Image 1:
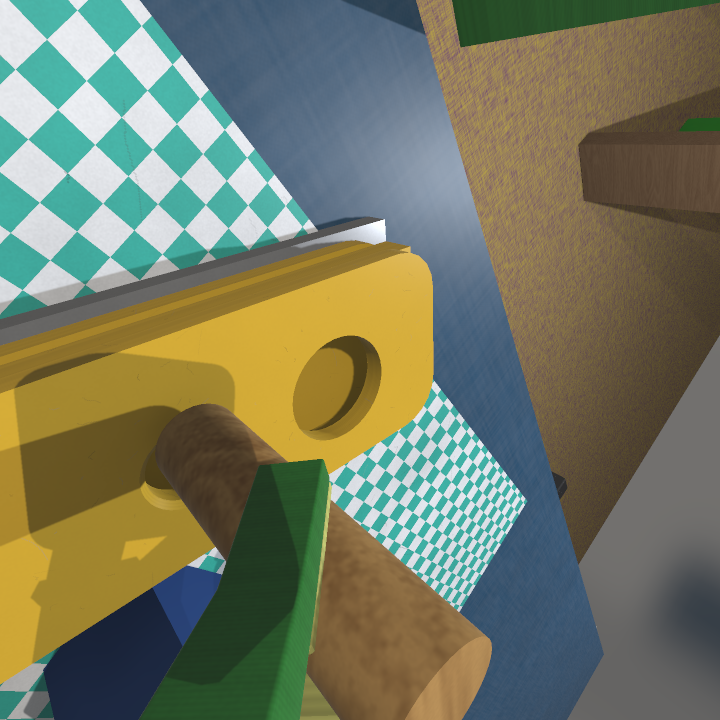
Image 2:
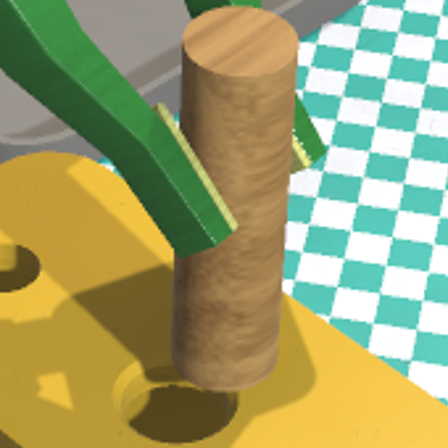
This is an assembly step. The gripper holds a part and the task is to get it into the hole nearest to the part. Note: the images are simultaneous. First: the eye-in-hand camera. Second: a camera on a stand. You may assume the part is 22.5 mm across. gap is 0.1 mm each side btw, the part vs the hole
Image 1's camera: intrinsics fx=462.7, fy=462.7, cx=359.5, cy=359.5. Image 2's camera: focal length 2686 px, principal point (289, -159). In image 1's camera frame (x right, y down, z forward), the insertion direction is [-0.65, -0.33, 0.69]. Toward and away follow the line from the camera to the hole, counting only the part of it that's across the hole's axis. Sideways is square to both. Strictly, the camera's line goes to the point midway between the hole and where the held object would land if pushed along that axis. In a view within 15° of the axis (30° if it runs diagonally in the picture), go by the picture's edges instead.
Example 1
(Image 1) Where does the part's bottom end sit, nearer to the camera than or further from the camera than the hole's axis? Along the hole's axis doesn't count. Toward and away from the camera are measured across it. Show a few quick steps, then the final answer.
Image 1: tip at (199, 443), hole at (189, 467)
Image 2: tip at (224, 353), hole at (175, 396)
Let g be the gap along the axis, d the offset away from image 1's camera, and s the offset to the right in image 1
s ≈ 5.9 mm
In image 1 it looks -3.5 mm out along the axis: 0.63 g + 0.78 d - 0.03 s = -3.5
In image 2 it looks 9.3 mm out along the axis: 0.71 g - 0.63 d - 0.33 s = 9.3
Solving: g = 7.0 mm, d = -9.9 mm
=> nearer
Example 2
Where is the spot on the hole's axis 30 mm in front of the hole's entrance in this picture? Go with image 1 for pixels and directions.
(240, 529)
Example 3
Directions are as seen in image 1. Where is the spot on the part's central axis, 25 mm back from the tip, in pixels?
(245, 493)
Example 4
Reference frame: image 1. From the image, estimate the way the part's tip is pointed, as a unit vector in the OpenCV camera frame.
[-0.65, -0.33, 0.69]
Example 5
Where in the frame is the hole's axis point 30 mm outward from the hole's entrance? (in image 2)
(179, 290)
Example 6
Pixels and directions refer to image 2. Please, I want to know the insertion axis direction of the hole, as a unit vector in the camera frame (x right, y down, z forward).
[-0.05, 0.84, 0.55]
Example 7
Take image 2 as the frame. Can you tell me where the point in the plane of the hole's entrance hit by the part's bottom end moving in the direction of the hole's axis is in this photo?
(222, 377)
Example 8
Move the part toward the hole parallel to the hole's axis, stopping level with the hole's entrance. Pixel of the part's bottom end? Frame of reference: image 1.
(188, 431)
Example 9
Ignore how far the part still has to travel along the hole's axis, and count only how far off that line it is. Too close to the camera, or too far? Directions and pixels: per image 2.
Too far.
